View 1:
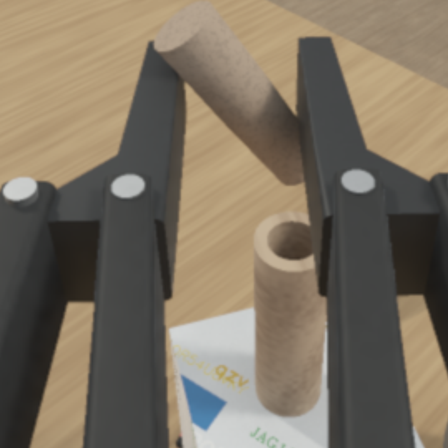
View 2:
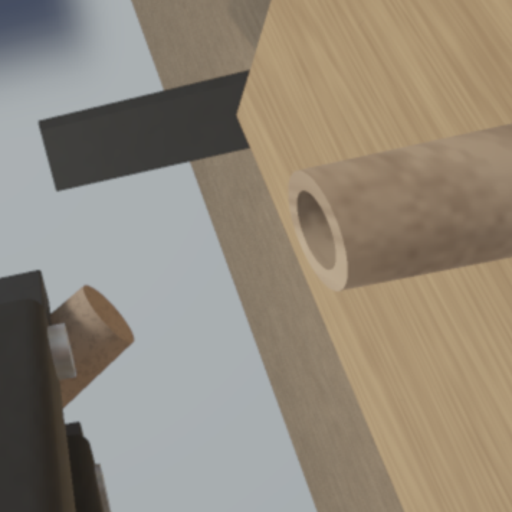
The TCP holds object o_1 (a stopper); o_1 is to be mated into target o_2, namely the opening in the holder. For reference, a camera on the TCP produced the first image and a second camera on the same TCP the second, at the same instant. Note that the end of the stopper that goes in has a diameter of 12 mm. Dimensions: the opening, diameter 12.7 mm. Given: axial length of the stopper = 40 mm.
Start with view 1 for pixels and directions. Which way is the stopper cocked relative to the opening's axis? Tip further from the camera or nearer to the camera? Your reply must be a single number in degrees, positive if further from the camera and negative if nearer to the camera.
4
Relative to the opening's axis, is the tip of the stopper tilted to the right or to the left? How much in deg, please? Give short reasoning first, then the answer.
Tip at (300, 165)
30 mm back along its center line: (214, 64)
If it were straight, that would be at (305, 39)
The difference has a component of 89.7 px to the left
At about 5.53 px/mm, that's 89.7 / 5.53 = 16.2 mm
Its back end leans asin(16.2 / 30) = 33° that way, so its tip points to the right
=> right, 33°
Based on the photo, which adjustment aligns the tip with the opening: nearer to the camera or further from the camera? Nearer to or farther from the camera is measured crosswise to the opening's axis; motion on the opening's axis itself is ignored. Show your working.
View 1: tip at (300, 165), opening at (293, 240)
View 2: tip at (108, 313), opening at (315, 229)
Let g be the gap along the axis, d the offset away from view 1's camera, and s the offset to the right in view 1
s ≈ 1.0 mm
In view 1 it looks 14.9 mm out along the axis: 0.67 g + 0.74 d = 14.9
In view 2 it looks 29.9 mm out along the axis: 0.95 g + 0.26 d - 0.18 s = 29.9
Solving: g = 34.8 mm, d = -11.3 mm
=> further
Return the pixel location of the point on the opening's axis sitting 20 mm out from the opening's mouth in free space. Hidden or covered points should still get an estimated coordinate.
(295, 179)
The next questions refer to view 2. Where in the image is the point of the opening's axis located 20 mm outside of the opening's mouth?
(188, 256)
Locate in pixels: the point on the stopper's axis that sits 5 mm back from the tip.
(84, 334)
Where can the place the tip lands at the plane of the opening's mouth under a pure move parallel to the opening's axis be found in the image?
(353, 264)
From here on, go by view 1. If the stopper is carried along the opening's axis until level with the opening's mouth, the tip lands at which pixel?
(295, 278)
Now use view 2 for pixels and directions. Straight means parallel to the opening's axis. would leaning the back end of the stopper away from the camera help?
no
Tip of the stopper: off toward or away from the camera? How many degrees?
Toward, 18°
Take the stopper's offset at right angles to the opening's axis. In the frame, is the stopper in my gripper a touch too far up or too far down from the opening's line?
down
